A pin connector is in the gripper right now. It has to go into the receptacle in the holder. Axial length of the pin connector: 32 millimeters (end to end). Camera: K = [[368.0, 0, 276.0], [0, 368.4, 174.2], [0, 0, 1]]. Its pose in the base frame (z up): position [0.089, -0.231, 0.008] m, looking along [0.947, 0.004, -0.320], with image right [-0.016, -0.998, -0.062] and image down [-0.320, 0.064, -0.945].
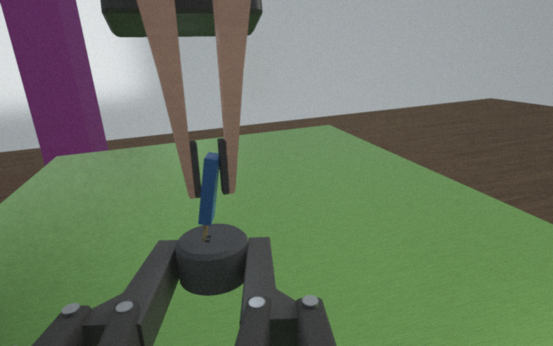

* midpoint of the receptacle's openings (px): x=207, y=238
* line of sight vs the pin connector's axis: 61 degrees
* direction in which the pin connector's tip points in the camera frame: [-0.15, 0.94, 0.31]
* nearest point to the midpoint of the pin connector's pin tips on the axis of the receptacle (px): x=207, y=234
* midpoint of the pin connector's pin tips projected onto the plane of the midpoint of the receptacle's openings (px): x=205, y=243
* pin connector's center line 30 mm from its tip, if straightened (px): x=196, y=160

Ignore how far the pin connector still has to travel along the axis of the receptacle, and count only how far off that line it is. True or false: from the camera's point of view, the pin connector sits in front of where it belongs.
True

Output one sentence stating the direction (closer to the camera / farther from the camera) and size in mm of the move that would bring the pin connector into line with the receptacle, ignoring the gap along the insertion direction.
Move it 3.3 mm farther from the camera.

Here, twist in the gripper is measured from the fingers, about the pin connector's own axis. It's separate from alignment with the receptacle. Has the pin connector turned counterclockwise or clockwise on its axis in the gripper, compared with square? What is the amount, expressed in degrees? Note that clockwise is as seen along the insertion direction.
Hard to tell from this view: probably between 44 degrees clockwise and 7 degrees clockwise. A closer look or another angle would help.

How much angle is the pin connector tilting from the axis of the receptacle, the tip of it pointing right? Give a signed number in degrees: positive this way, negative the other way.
-10

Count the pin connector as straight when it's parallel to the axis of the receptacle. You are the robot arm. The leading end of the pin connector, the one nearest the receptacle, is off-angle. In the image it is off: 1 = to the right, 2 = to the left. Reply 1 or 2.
2

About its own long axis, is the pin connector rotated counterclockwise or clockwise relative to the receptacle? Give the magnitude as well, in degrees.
Unclear from this view: probably between 30 degrees clockwise and 7 degrees counterclockwise. A closer look or another angle would help.

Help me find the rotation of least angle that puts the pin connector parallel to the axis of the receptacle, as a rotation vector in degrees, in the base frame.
[-10, 0, 0]

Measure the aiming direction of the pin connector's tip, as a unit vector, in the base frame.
[0.00, 0.21, -0.98]
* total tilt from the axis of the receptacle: 10 degrees
